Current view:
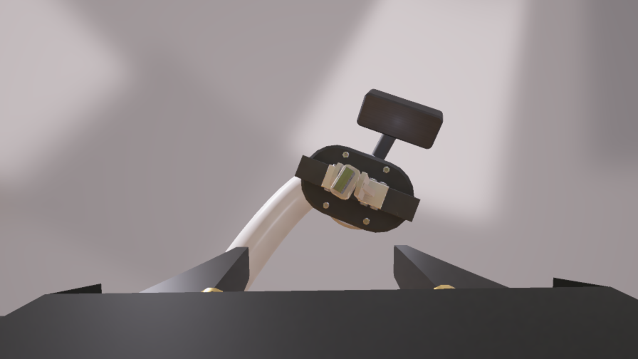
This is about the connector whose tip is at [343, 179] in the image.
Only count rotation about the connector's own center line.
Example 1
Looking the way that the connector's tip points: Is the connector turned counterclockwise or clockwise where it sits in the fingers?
Counterclockwise
